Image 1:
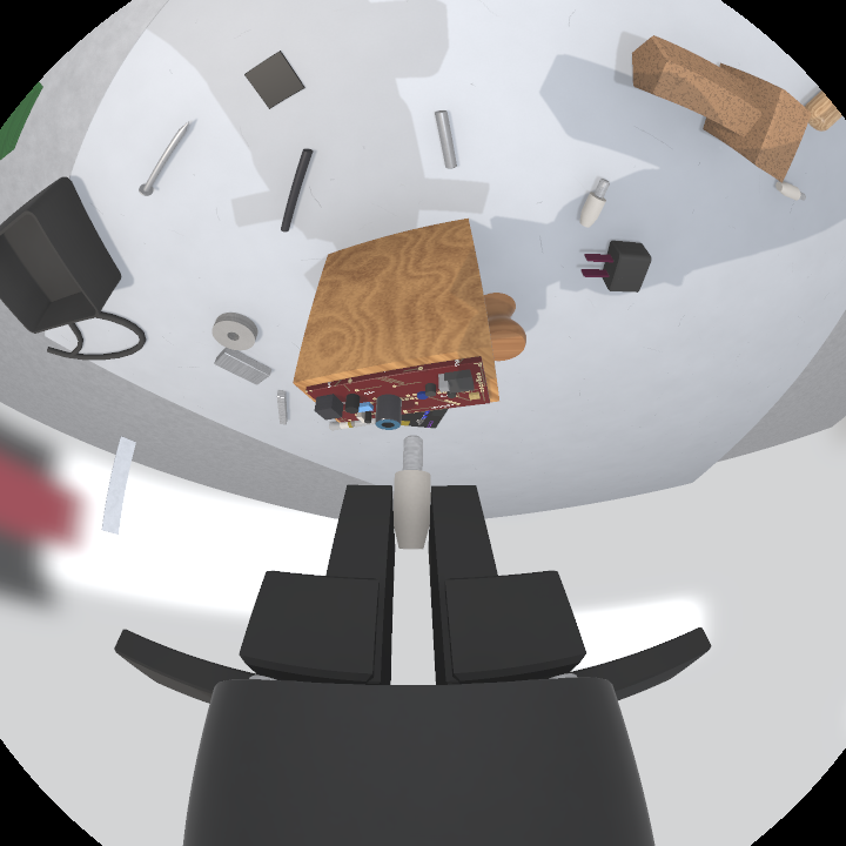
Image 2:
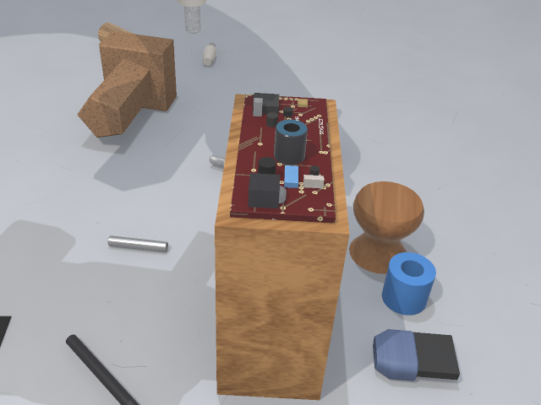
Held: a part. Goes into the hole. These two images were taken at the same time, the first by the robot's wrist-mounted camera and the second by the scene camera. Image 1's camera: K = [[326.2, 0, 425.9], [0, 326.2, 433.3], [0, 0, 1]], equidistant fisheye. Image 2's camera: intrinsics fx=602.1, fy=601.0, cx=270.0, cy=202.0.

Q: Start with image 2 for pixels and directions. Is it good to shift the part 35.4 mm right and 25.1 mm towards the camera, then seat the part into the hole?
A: Yes. It's already straight, so go ahead.
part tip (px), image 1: [413, 437]
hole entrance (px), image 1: [388, 424]
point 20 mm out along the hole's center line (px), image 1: [386, 469]
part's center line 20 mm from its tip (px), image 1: [411, 507]
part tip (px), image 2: [193, 31]
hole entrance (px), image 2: [291, 127]
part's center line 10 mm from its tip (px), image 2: [191, 4]
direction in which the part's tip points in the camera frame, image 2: [-0.04, 0.76, 0.64]
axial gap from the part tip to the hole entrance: 23.1 mm
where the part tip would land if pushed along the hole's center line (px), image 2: [195, 89]
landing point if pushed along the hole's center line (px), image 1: [414, 370]
